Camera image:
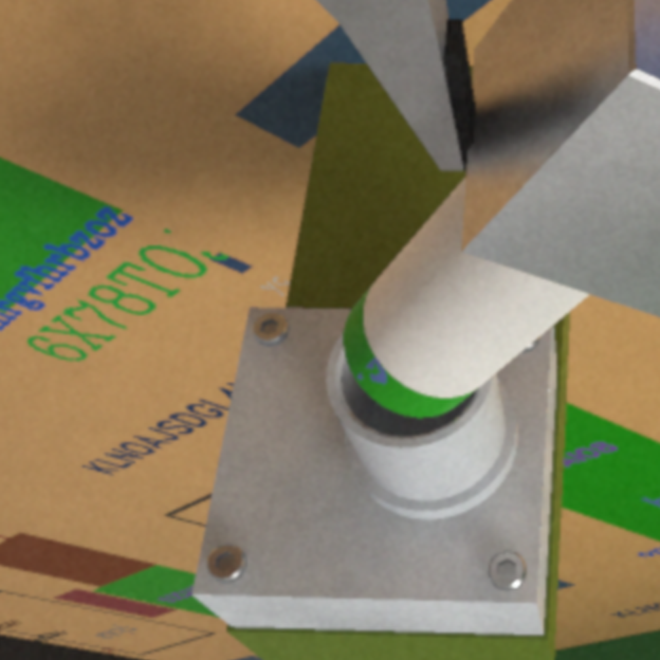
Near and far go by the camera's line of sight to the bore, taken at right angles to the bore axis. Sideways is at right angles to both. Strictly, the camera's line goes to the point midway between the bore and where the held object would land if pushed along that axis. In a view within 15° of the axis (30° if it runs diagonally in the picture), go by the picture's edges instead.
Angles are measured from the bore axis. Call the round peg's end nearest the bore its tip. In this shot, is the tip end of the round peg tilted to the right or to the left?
It's tilted to the left.

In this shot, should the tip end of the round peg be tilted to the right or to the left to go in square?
It should be tilted to the right.

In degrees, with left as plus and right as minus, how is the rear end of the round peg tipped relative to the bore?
-31°
